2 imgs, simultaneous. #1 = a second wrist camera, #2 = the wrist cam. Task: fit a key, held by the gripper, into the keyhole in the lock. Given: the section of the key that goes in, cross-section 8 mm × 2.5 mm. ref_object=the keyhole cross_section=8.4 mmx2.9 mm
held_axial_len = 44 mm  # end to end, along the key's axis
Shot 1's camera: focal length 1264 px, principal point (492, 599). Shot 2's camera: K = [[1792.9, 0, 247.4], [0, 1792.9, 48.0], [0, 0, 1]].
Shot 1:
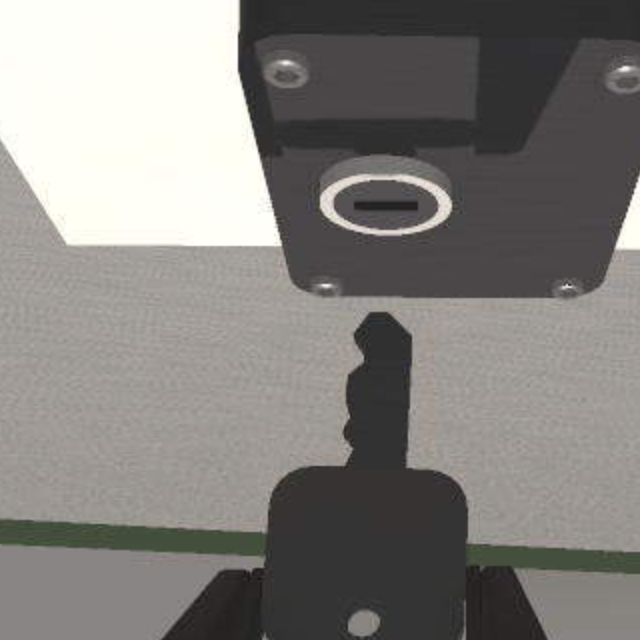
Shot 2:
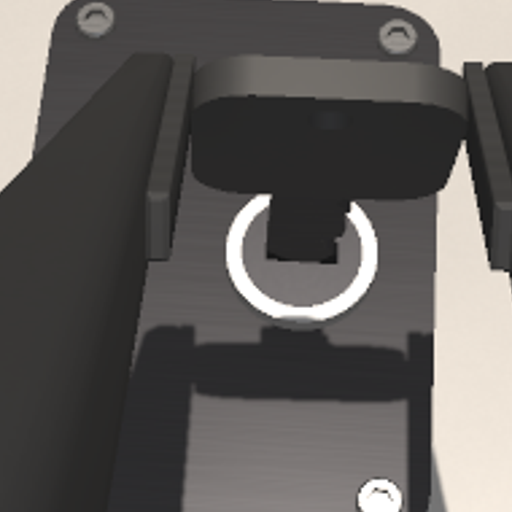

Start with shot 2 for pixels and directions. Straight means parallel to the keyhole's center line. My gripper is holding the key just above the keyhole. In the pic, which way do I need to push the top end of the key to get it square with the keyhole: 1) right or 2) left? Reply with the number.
2

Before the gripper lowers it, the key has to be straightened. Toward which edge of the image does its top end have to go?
Left

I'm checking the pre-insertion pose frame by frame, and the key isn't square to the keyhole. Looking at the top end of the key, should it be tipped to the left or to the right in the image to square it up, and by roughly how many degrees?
To the left, about 2.5°

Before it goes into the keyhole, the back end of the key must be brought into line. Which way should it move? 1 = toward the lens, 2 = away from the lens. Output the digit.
2

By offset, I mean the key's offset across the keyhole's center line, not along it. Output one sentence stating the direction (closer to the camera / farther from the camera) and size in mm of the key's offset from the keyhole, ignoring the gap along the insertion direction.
The key is 8.9 mm closer to the camera.

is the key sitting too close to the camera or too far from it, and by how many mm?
too close to the camera, 8.9 mm

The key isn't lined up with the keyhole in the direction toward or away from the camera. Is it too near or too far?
Too near
